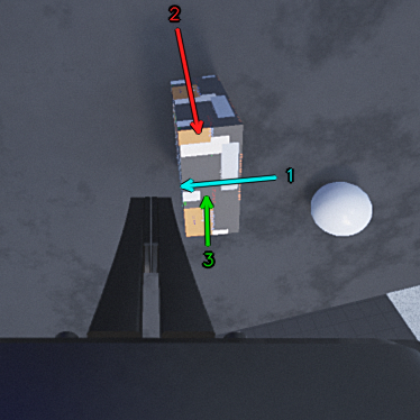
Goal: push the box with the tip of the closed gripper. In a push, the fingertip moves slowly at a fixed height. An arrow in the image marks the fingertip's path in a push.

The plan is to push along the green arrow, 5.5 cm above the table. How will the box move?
It slides along with almost no turn.
